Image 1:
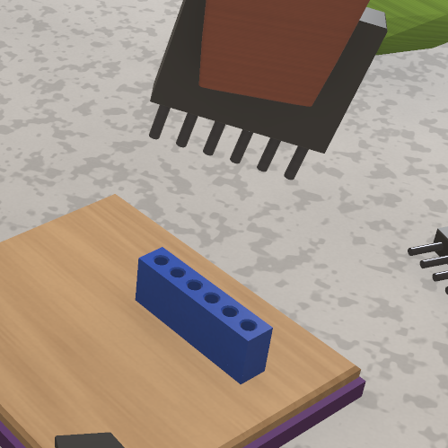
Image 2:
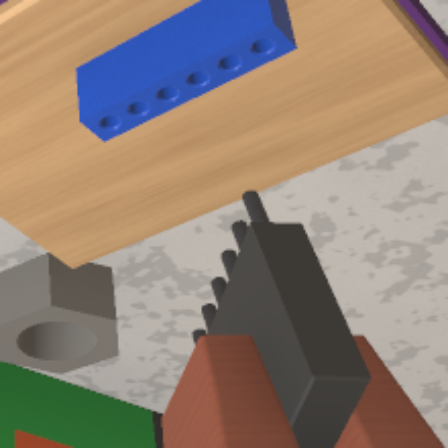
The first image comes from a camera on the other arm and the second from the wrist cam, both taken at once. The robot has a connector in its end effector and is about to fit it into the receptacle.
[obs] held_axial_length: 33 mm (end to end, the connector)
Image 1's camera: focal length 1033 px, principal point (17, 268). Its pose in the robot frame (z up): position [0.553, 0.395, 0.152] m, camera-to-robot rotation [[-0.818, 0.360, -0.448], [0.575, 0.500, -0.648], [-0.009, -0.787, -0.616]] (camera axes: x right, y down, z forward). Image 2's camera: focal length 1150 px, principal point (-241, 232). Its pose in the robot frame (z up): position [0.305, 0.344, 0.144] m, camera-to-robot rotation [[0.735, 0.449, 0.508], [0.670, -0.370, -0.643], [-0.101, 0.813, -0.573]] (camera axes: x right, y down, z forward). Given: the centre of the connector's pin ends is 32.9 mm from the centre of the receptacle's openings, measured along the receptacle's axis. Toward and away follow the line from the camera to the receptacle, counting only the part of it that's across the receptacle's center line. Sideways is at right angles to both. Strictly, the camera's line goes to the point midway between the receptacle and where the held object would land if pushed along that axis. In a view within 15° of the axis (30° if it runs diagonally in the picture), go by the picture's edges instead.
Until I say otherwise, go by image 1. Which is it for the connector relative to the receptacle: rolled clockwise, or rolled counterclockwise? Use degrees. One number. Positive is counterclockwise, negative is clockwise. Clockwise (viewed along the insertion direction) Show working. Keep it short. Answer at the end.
Across its leading end, its midline runs from (150, 134) to (292, 177)
Matched to the receptacle, that would run from (174, 113) to (272, 202)
So it's rolled about 43° counterclockwise
Answer: 43

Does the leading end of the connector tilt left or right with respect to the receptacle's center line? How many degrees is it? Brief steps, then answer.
Leading end at (221, 156)
10 mm back along its center line: (240, 111)
If it were straight, that would be at (228, 107)
The difference has a component of 13.3 px right
At about 5.84 px/mm, that's 13.3 / 5.84 = 2.3 mm
Its rear end leans asin(2.3 / 10) = 13° that way, so its leading end points left
Answer: 13° left

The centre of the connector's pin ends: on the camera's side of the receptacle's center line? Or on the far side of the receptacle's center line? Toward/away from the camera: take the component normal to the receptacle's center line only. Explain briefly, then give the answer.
Image 1: leading end at (221, 156), receptacle at (202, 291)
Image 2: leading end at (223, 268), receptacle at (183, 86)
Let g be the gap along the axis, d the offset away from image 1's camera, and s the offset to the right in image 1
s ≈ 0.2 mm
In image 1 it looks 24.6 mm out along the axis: 0.78 g + 0.63 d = 24.6
In image 2 it looks 1.6 mm across the axis (right is positive): -0.93 d + 0.37 s = 1.6
Solving: g = 32.9 mm, d = -1.6 mm
Answer: Camera's side

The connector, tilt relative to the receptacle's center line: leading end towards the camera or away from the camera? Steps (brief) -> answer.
Leading end at (221, 156)
10 mm back along its center line: (240, 111)
If it were straight, that would be at (228, 107)
The difference has a component of 1.2 px towards the camera
At about 2.8 px/mm, that's 1.2 / 2.8 = 0.4 mm
Its rear end leans asin(0.4 / 10) = 2° that way, so its leading end points away from the camera
Answer: Away
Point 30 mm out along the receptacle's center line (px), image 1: (219, 164)
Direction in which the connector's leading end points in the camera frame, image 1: [-0.20, 0.71, 0.67]
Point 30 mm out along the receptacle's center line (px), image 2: (207, 250)
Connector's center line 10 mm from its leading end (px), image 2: (242, 322)
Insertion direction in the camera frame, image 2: [0.10, -0.81, 0.57]
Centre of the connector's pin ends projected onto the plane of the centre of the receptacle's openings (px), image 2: (194, 87)
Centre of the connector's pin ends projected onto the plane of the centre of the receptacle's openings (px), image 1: (203, 296)

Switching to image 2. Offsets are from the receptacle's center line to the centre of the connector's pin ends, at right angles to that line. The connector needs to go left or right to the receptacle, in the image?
Left

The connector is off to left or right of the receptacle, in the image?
Right
